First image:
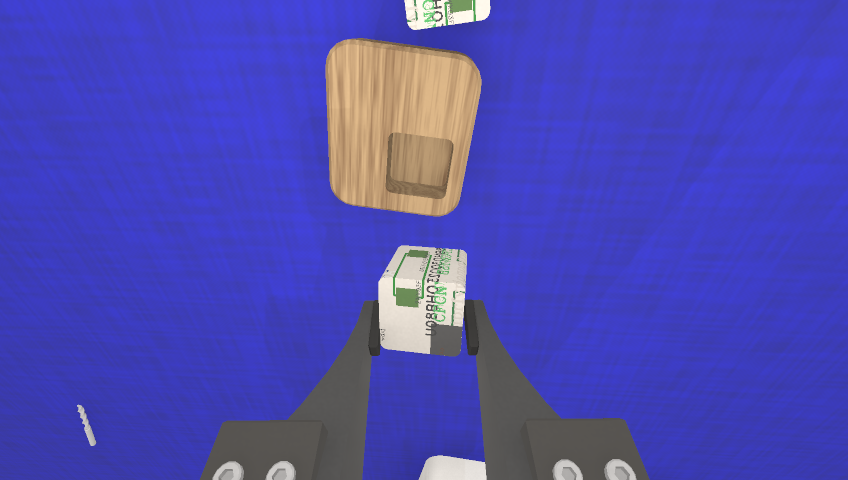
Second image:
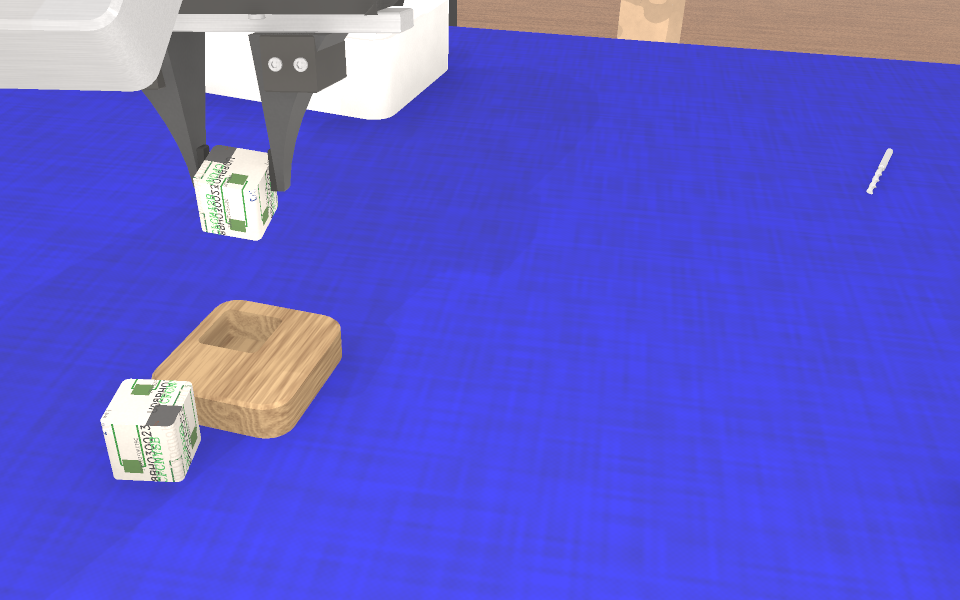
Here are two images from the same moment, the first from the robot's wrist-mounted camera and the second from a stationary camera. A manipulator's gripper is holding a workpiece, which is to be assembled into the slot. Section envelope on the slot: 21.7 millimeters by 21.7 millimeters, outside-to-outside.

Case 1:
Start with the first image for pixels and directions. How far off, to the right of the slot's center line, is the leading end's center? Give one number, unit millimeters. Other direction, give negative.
+8.6

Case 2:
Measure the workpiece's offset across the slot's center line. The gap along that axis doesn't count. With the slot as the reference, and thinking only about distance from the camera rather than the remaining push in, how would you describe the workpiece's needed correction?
Closer to the camera

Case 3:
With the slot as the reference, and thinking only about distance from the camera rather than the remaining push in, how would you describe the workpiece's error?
Further from the camera than the target
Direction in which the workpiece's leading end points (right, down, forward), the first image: [0.14, -0.35, 0.93]
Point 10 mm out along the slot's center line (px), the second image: [237, 305]

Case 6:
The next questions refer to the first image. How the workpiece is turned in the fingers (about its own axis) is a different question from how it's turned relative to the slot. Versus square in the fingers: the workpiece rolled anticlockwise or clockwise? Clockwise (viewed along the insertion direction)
Clockwise

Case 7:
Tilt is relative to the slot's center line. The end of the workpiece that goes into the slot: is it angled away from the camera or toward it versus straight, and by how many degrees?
Away from the camera, 12°

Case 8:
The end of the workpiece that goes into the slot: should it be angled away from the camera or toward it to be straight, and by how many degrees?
Toward the camera, 12°
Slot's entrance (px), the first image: [418, 167]

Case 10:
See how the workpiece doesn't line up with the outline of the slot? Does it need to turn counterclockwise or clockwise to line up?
clockwise

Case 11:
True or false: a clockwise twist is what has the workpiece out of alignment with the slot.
False
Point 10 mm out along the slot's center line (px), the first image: [415, 178]
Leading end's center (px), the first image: [430, 279]
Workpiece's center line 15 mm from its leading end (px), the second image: [235, 182]
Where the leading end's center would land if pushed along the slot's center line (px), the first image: [434, 228]
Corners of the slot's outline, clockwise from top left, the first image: [388, 131], [454, 140], [444, 200], [385, 192]
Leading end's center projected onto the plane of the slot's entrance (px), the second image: [249, 291]

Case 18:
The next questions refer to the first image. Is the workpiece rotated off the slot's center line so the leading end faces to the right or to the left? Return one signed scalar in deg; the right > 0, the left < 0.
+6

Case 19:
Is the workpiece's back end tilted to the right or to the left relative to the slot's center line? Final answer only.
Left
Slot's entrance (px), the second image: [240, 330]
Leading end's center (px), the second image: [240, 216]
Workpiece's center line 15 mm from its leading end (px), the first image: [423, 305]
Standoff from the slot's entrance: 30.5 mm

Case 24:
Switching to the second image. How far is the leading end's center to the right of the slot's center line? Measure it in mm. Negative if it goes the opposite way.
+4.5

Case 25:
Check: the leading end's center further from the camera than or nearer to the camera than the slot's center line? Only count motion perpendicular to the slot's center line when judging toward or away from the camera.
Further

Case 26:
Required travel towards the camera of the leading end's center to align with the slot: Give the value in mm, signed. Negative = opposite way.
+24.3

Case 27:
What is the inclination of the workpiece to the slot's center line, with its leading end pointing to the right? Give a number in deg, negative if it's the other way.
+1
